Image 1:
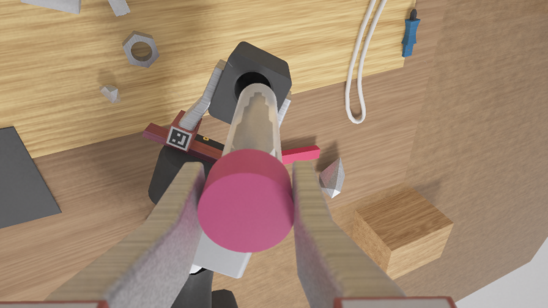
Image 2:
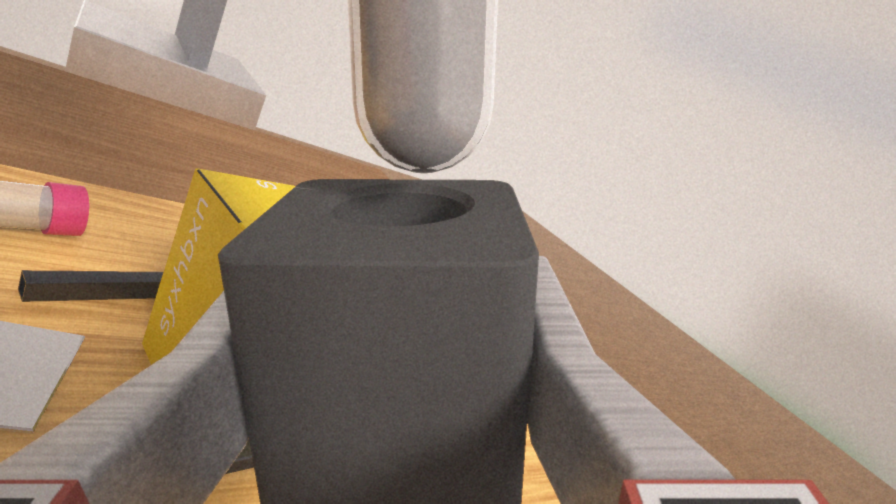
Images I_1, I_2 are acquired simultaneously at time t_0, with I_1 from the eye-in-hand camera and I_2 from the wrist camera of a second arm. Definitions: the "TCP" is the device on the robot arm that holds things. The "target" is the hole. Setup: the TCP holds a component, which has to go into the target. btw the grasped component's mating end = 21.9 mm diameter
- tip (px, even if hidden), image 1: (258, 97)
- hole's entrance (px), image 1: (252, 90)
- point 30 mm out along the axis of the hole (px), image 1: (249, 105)
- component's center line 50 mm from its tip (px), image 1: (255, 126)
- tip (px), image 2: (423, 170)
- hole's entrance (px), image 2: (398, 202)
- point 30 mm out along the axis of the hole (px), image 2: (392, 6)
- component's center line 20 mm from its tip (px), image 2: (423, 38)
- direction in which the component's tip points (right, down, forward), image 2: [-0.01, 0.94, 0.34]
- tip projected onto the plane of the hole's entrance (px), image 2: (424, 203)
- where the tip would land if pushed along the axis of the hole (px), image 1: (258, 95)
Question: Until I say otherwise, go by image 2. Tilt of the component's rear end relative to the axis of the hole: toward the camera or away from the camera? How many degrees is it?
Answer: away, 1°
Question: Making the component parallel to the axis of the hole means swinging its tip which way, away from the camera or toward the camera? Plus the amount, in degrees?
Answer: away, 1°
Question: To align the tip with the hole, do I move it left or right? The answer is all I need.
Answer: left
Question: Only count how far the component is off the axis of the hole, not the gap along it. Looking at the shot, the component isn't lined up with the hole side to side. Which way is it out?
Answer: Right
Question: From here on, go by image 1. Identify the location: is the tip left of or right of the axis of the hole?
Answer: right
